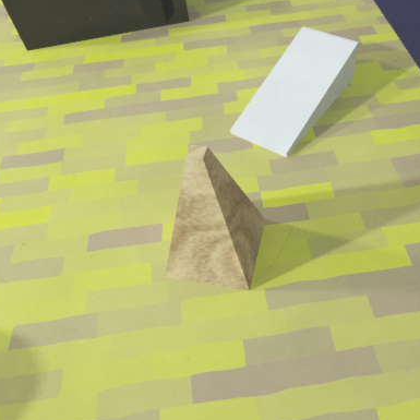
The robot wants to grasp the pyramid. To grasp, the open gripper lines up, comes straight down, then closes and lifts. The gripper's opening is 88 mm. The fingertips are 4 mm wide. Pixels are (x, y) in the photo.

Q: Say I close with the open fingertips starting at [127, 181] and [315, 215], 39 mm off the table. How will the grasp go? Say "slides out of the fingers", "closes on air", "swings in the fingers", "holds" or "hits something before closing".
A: holds
